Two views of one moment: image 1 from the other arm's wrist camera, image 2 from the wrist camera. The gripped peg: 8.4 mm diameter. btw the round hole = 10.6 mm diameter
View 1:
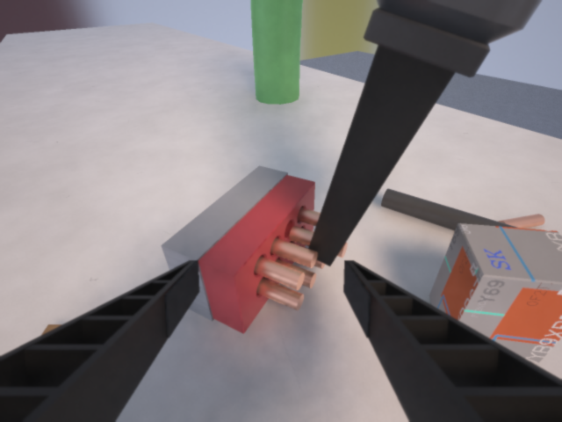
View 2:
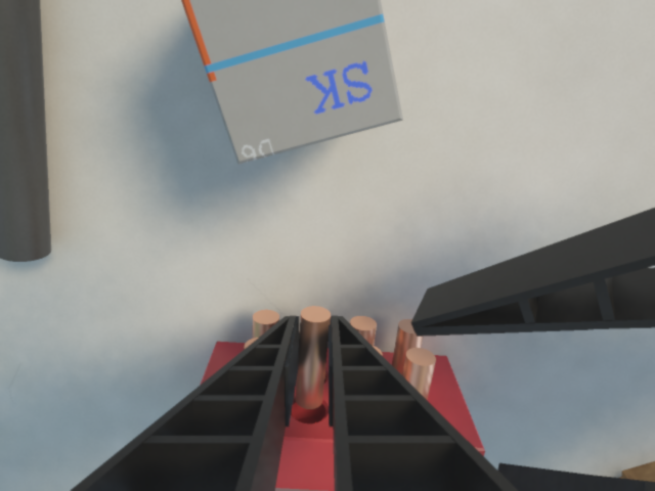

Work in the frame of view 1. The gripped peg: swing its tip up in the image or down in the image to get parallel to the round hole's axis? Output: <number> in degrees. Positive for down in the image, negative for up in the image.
0

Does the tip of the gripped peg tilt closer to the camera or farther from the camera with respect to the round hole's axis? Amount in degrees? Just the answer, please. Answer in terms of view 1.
0°

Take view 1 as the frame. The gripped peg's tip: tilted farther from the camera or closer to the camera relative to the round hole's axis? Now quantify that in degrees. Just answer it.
0°

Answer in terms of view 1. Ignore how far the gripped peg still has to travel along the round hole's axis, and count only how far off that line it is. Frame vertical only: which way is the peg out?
Toward the bottom

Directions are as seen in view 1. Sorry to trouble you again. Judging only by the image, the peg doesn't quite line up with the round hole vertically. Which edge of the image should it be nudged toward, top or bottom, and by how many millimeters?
Top, 1 mm

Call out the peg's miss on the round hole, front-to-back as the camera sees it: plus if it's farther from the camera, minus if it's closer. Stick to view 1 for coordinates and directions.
+2 mm

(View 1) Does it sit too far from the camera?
Yes.
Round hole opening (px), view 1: (289, 229)
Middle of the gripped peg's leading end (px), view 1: (292, 233)
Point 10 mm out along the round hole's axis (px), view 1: (305, 234)
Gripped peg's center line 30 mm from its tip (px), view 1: (343, 249)
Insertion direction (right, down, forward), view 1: [-0.88, -0.27, 0.40]
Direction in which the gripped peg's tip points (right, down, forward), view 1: [-0.88, -0.27, 0.40]
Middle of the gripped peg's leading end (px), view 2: (309, 399)
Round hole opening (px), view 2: (308, 408)
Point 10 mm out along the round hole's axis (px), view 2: (311, 382)
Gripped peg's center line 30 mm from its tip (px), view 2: (315, 315)
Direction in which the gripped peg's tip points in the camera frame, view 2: [-0.08, 0.92, 0.39]
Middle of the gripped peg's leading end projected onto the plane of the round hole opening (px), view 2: (308, 403)
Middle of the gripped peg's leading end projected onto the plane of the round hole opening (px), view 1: (289, 232)
